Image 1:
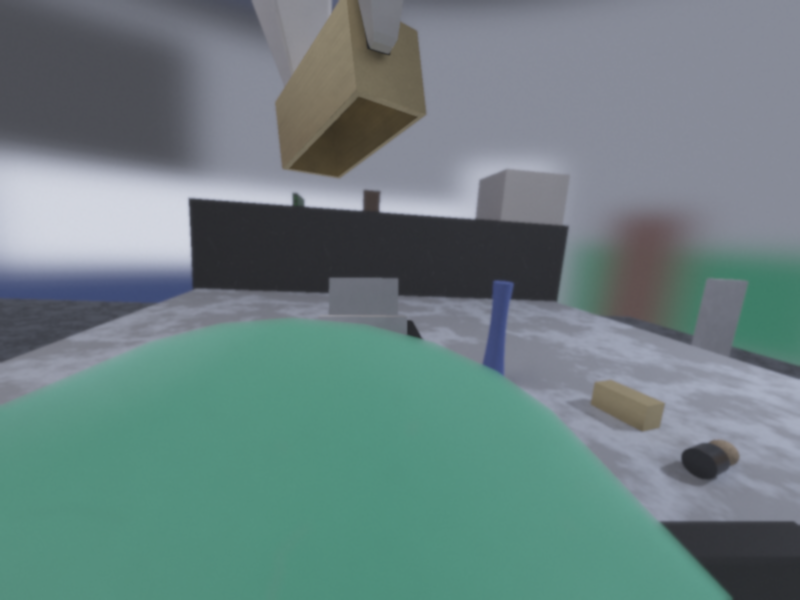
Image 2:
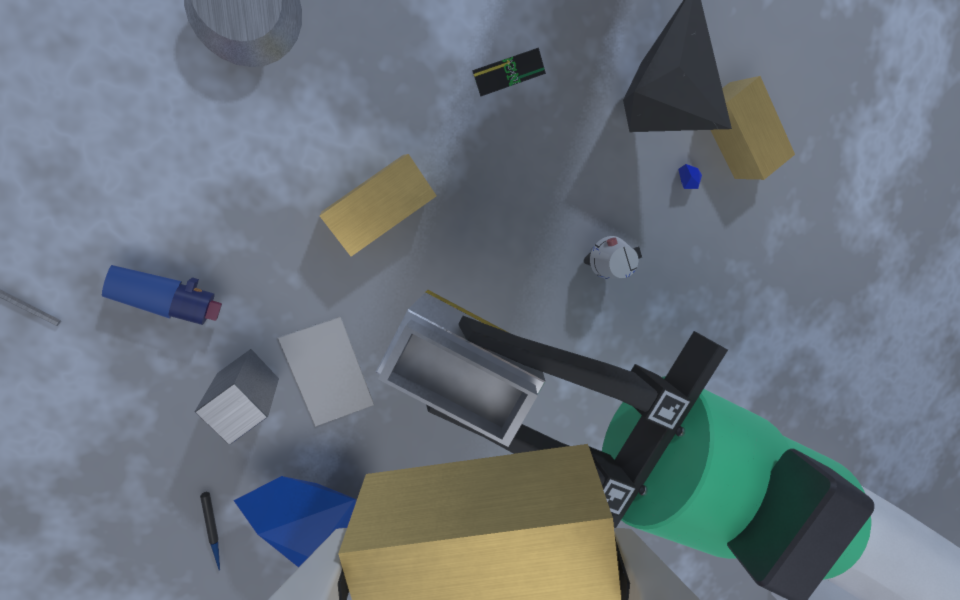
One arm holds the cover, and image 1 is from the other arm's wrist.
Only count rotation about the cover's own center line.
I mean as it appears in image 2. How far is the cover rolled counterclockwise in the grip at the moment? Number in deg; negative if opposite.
9
